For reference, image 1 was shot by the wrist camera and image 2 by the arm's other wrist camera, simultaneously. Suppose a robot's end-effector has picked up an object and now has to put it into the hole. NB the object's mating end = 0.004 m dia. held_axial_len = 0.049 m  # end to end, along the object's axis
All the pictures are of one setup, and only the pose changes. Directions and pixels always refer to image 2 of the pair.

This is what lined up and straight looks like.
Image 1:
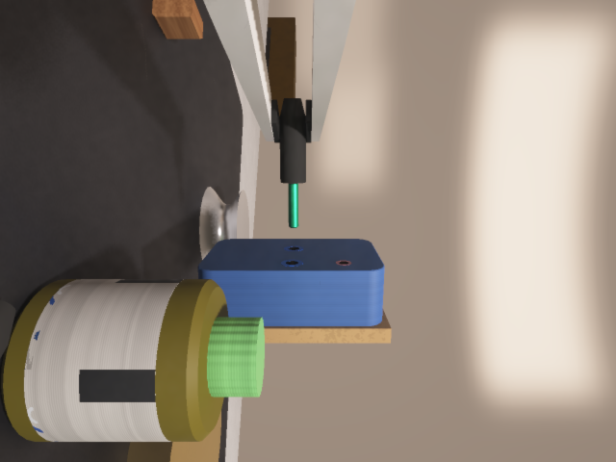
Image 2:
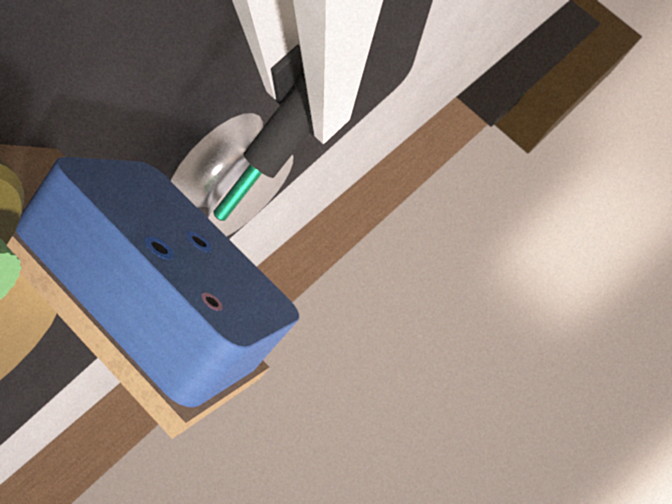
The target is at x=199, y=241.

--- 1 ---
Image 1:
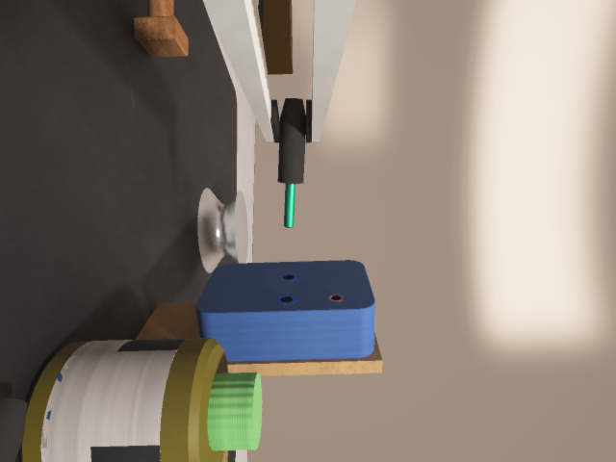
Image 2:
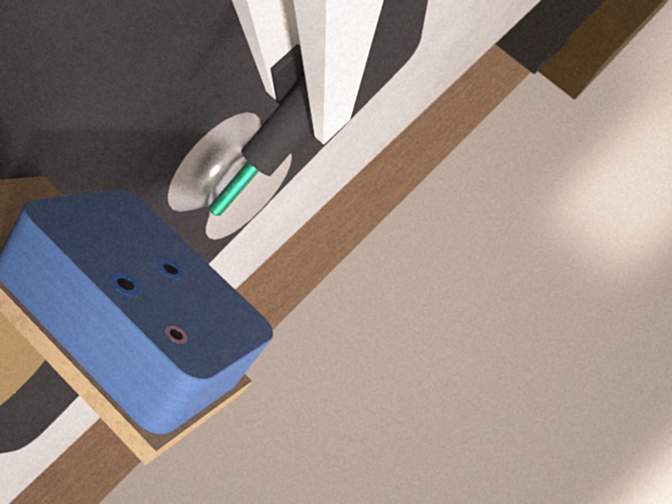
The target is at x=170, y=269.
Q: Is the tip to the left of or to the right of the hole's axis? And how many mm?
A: 1 mm right

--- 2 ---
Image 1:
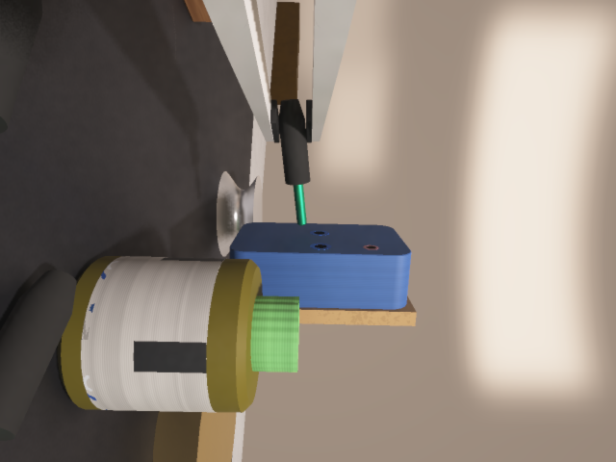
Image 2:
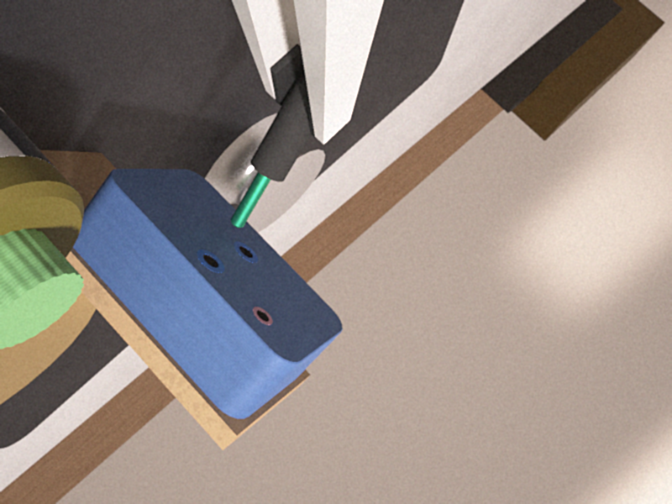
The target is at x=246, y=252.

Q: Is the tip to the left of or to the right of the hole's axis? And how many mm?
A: 7 mm left

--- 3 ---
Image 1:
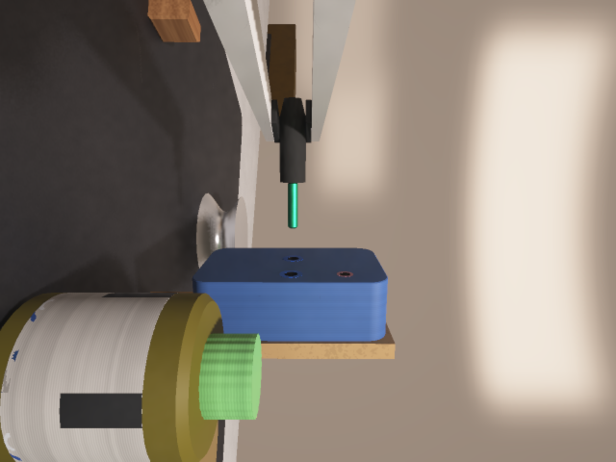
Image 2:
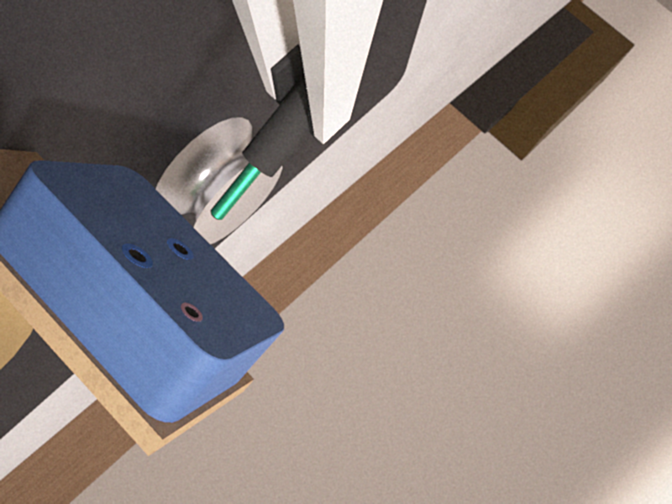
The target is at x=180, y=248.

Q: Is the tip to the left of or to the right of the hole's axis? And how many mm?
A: 2 mm right

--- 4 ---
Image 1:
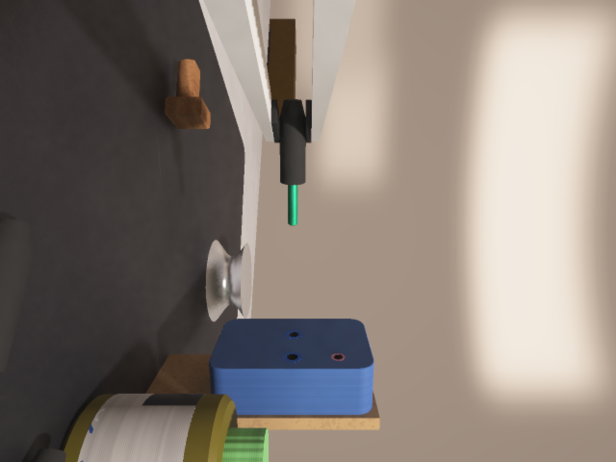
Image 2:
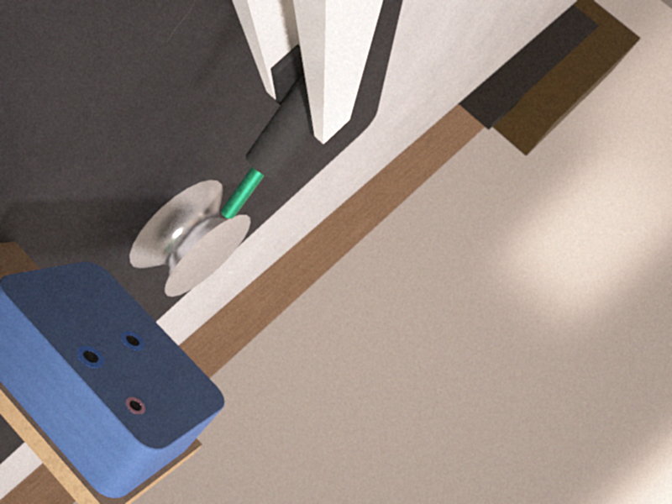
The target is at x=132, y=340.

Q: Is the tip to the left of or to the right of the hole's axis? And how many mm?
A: 1 mm left
